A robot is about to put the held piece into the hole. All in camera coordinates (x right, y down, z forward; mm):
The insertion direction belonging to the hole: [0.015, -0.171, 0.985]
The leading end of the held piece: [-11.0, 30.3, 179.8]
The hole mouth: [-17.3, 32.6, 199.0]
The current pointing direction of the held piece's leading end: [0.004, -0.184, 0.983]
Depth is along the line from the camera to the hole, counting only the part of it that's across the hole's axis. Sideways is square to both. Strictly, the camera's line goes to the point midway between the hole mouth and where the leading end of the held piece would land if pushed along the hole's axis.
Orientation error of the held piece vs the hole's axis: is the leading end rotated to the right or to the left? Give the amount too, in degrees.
1° left
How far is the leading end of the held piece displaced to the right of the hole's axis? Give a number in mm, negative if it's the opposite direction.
+5
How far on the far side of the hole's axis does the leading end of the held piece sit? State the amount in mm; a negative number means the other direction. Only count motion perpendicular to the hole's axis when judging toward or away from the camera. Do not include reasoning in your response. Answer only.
-7
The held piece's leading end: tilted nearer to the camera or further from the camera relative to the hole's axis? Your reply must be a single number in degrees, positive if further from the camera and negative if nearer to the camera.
-1
